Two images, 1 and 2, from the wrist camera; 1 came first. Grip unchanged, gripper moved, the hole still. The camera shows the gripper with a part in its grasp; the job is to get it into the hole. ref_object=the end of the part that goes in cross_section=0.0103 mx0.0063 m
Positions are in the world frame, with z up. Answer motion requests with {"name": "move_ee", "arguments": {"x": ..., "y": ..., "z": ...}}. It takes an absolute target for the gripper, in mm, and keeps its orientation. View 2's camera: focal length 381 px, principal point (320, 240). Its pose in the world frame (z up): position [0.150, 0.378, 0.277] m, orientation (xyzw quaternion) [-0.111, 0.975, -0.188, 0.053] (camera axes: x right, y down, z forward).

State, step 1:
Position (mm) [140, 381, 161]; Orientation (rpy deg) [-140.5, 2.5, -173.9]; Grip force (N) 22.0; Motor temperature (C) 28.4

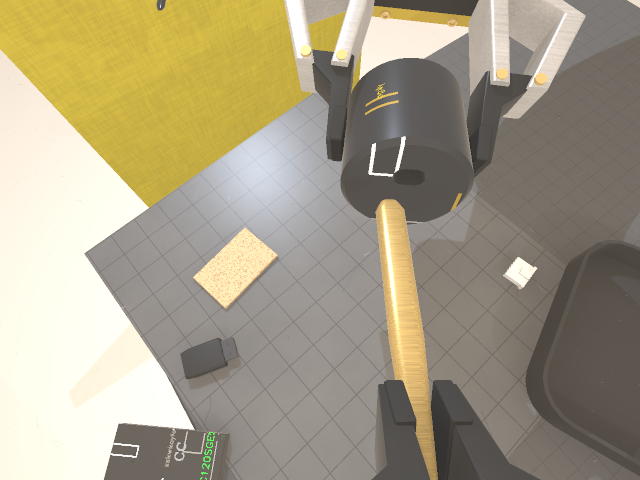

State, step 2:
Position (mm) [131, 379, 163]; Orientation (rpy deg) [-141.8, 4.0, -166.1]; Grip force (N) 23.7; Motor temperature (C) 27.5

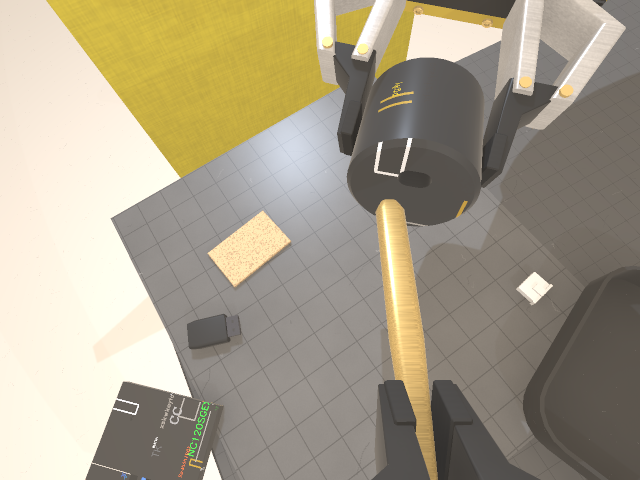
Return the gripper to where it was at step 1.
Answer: {"name": "move_ee", "arguments": {"x": 140, "y": 381, "z": 161}}
